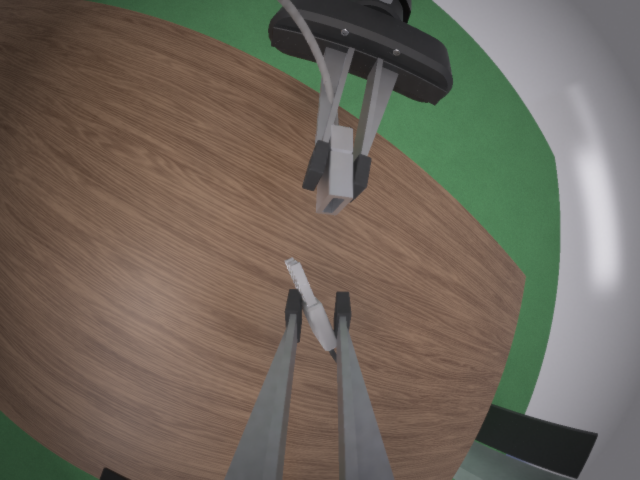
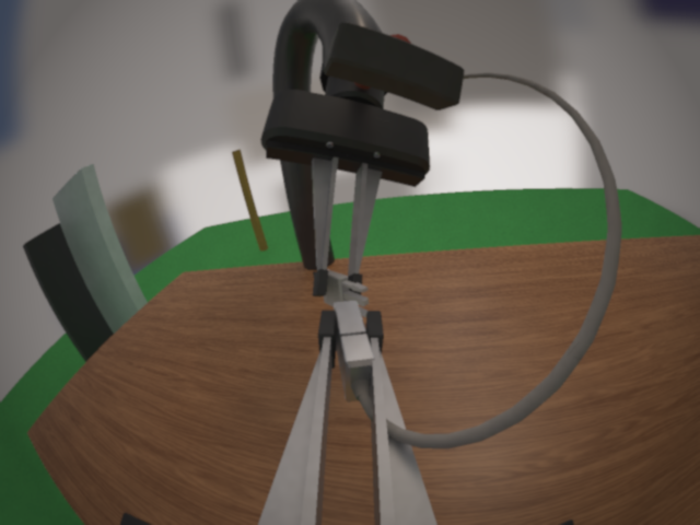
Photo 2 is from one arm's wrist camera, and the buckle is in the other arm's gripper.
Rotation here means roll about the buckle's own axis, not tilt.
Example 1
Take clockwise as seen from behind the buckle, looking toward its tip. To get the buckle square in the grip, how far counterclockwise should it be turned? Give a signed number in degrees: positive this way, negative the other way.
+19
